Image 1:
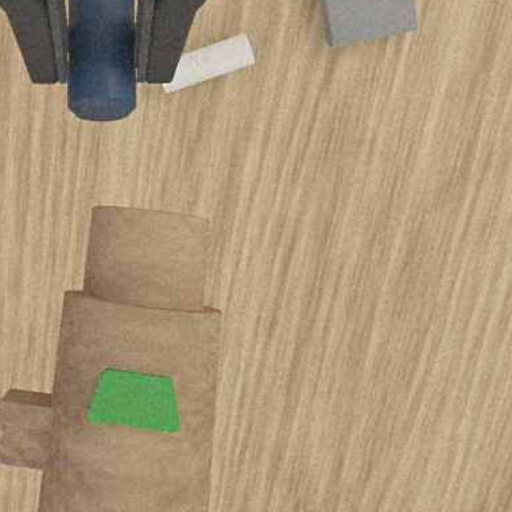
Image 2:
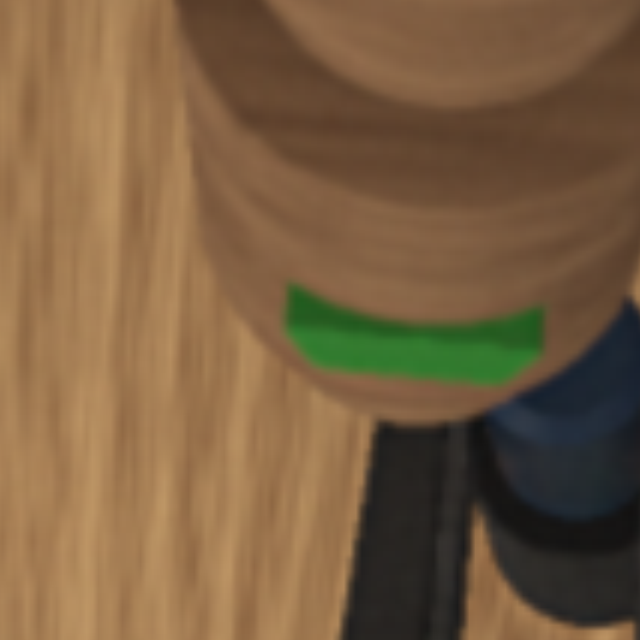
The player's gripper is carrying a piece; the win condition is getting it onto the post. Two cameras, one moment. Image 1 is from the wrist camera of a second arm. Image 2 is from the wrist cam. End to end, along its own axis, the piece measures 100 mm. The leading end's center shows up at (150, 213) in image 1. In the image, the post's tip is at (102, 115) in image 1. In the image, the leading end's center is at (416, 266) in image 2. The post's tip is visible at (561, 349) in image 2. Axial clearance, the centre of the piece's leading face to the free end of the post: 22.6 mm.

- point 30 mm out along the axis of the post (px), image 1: (102, 247)
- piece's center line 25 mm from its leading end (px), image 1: (139, 330)
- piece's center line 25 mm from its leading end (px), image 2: (428, 159)
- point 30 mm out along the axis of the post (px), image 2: (544, 253)
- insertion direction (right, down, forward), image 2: [0.09, 0.39, 0.92]
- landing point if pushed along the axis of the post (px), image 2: (439, 337)
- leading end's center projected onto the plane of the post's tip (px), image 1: (148, 115)
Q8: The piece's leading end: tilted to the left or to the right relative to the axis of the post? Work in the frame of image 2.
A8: left
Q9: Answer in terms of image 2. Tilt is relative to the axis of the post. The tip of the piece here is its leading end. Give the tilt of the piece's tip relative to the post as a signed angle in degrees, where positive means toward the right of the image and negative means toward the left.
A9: -7°
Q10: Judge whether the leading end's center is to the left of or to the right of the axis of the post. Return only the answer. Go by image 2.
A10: left
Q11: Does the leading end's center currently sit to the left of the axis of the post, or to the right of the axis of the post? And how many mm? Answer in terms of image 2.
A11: left, 10.6 mm
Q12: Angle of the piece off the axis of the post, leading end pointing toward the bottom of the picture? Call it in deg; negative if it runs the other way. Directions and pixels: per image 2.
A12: 2
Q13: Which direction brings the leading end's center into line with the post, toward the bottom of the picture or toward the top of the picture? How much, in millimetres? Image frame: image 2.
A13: down, 1.3 mm
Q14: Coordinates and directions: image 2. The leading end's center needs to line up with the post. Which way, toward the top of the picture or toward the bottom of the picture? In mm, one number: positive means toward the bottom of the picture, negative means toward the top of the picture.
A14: 1.3
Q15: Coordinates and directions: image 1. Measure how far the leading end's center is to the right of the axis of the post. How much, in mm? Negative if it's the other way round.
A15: 10.7
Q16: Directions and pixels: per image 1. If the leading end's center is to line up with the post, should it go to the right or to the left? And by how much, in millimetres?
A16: left, 10.7 mm
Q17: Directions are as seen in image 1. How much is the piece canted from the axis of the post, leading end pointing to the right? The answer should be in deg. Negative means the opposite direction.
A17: 7
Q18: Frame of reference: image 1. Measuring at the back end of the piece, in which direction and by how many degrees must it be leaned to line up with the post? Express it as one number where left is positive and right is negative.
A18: -7°
